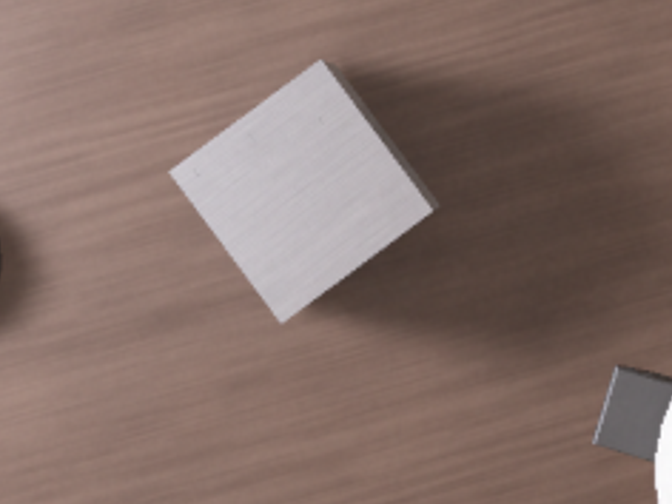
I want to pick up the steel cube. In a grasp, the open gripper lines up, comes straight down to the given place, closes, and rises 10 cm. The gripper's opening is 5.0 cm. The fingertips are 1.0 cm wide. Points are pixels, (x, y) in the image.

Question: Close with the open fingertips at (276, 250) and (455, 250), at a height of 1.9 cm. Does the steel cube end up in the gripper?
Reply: No
